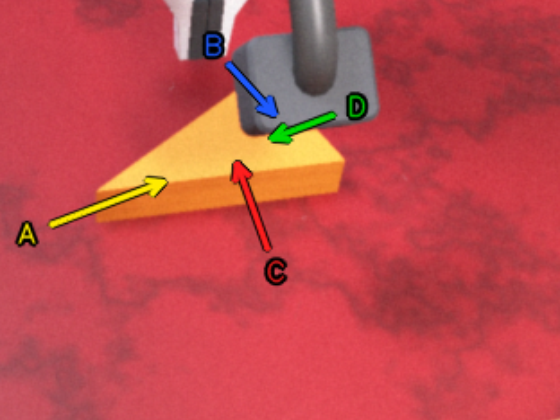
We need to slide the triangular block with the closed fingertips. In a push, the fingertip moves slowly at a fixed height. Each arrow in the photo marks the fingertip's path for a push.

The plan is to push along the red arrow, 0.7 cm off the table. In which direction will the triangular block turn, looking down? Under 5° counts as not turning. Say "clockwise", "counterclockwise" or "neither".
neither
